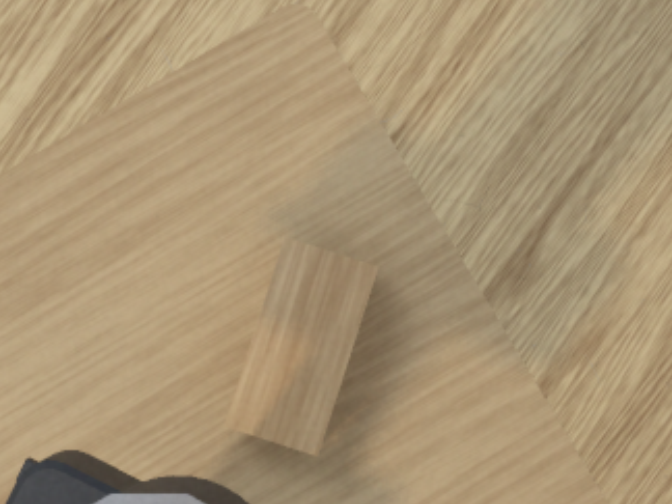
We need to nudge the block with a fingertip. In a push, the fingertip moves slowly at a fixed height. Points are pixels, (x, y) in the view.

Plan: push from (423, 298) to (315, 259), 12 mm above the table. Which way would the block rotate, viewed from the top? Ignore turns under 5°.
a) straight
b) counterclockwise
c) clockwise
b
